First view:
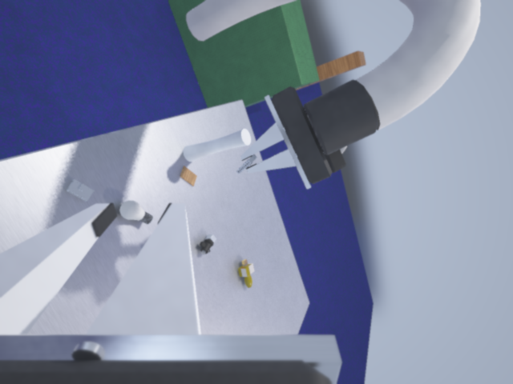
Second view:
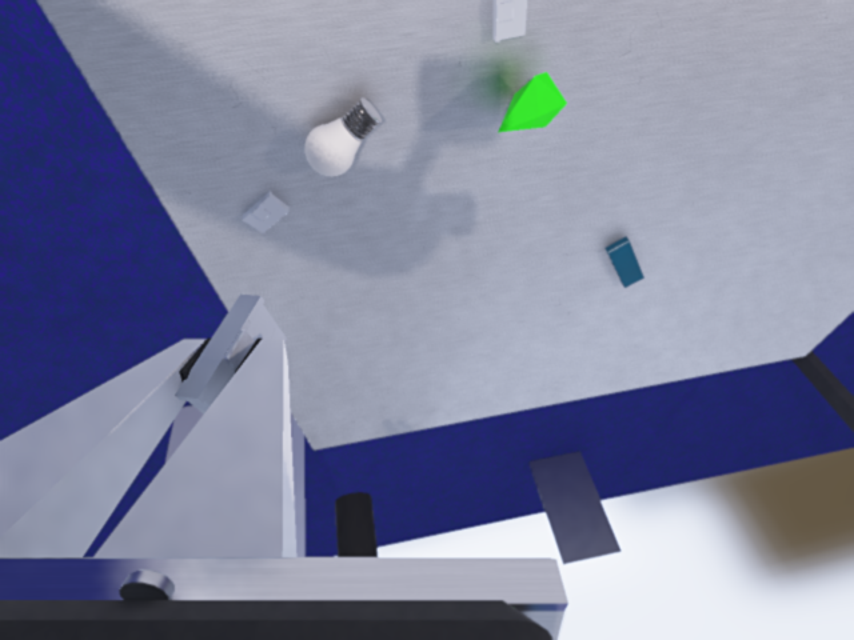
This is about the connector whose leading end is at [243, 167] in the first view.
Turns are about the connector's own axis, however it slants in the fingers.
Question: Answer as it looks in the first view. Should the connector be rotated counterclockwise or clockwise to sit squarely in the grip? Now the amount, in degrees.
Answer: 14.0 degrees clockwise
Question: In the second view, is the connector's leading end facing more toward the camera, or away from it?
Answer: away
